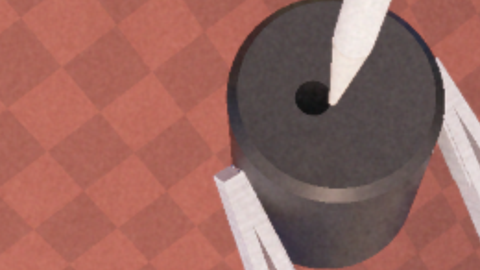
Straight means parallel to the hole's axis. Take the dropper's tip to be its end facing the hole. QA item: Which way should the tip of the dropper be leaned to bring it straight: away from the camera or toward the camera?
The tip should be leaned 2.1° toward the camera.

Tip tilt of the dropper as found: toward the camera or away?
As found, the tip is tilted 2.1° away from the camera.

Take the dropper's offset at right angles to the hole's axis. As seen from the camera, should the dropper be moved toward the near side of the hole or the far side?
far

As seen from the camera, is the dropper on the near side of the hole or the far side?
near

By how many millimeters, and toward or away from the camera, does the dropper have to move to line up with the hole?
3 mm away from the camera.

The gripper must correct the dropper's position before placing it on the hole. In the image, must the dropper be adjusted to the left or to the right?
To the left

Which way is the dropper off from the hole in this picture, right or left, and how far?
Right, 3 mm

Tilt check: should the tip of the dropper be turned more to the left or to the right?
right
